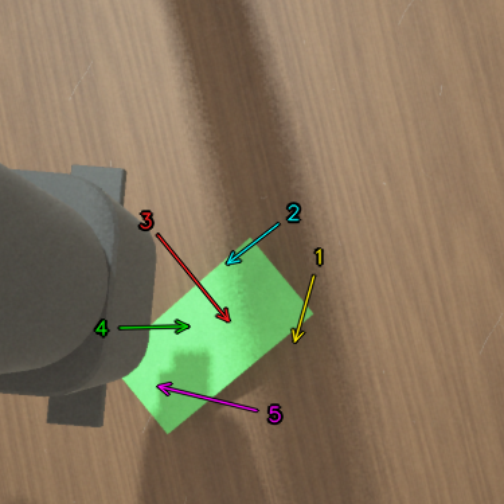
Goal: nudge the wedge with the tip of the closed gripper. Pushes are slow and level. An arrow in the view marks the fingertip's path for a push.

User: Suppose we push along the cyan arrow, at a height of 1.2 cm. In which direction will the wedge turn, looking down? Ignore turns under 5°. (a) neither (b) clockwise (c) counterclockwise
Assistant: c
